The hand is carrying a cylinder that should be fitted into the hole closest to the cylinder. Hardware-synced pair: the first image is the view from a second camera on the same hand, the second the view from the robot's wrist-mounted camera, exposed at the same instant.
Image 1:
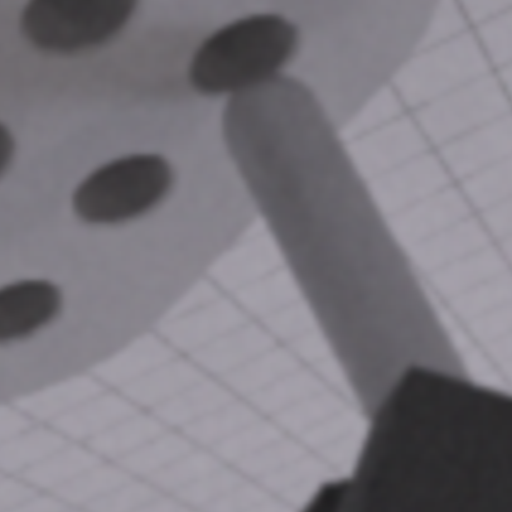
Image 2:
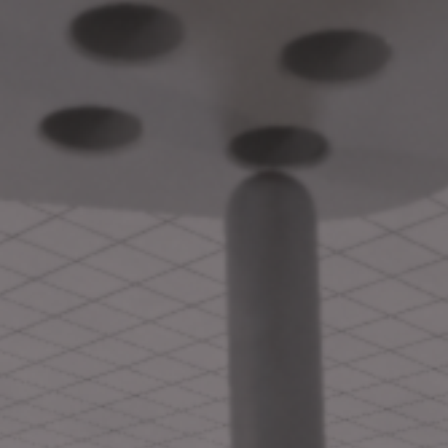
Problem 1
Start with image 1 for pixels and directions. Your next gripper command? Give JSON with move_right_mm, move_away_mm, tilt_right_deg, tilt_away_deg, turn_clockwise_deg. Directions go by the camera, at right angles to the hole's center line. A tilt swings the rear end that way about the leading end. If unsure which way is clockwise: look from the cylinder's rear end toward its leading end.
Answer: {"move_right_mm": 0.5, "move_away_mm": -0.7, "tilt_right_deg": 0, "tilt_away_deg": 0, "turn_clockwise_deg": 0}
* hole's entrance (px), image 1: [245, 57]
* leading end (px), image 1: [253, 87]
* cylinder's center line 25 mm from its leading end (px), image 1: [393, 350]
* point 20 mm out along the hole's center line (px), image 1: [355, 263]
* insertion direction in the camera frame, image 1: [-0.44, -0.82, 0.37]
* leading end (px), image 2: [269, 175]
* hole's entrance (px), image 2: [278, 150]
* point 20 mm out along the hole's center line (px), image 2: [286, 375]
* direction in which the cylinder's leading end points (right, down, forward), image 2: [-0.03, -0.98, 0.17]
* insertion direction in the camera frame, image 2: [-0.03, -0.98, 0.17]
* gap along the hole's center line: 2.2 mm
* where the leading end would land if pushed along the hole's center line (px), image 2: [268, 151]
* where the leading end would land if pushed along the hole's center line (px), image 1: [241, 65]
